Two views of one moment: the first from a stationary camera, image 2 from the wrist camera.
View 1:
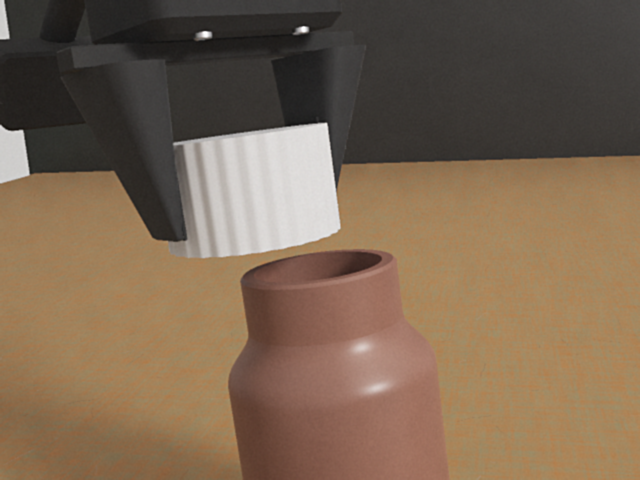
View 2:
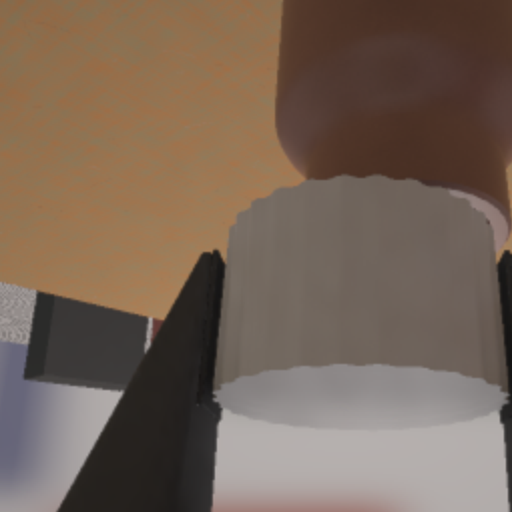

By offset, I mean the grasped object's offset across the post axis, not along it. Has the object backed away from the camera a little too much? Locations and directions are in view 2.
No
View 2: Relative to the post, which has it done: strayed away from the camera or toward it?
toward
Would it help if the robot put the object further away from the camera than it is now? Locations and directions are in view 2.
Yes
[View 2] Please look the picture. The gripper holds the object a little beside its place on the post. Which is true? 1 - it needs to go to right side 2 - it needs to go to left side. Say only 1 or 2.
1
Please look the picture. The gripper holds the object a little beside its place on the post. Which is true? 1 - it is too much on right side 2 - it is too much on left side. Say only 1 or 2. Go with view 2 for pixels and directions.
2
